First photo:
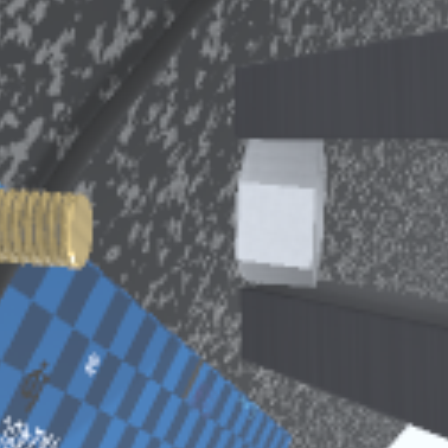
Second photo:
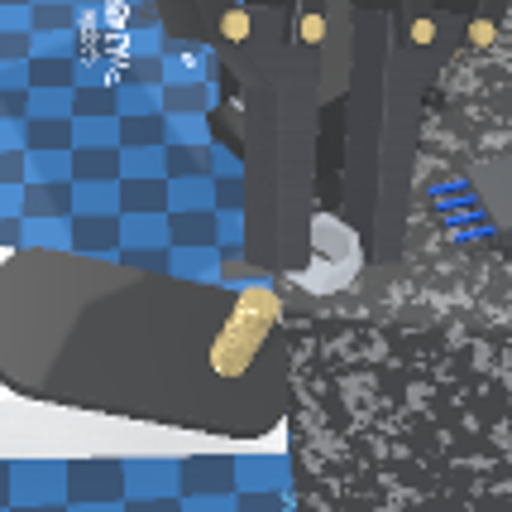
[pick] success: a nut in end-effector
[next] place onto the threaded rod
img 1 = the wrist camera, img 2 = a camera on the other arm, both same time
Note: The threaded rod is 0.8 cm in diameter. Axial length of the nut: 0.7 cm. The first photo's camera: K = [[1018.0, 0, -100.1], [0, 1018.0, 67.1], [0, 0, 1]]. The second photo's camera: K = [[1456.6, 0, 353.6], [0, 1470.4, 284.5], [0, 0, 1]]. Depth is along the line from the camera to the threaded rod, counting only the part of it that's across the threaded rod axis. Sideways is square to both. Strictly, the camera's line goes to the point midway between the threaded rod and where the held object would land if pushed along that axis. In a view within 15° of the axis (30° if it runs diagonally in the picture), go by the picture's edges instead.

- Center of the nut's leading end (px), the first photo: (245, 208)
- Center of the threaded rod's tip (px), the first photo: (82, 231)
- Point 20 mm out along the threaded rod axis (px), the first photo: (287, 246)
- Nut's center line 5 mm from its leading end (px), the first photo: (299, 213)
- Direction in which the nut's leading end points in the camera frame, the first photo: [-0.89, -0.05, 0.45]
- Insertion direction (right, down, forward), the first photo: [-0.88, 0.00, 0.47]
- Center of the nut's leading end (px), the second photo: (314, 265)
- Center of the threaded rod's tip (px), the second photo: (261, 301)
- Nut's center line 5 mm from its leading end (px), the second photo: (324, 248)
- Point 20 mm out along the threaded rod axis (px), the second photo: (300, 234)
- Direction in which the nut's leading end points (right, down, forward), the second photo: [-0.38, 0.59, 0.71]
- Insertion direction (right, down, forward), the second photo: [-0.40, 0.62, 0.67]
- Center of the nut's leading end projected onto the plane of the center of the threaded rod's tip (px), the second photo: (283, 316)
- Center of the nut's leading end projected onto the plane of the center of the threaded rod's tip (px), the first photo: (94, 198)
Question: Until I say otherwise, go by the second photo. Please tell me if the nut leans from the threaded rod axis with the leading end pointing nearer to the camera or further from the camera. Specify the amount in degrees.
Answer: Further, 3 degrees
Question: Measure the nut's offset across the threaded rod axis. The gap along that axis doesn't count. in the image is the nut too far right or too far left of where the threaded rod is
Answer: too far right
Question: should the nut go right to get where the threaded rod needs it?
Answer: no
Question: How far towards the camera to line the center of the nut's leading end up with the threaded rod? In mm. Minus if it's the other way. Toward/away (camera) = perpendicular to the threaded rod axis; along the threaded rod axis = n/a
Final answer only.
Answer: 0
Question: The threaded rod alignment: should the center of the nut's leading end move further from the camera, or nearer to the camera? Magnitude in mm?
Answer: 0 mm
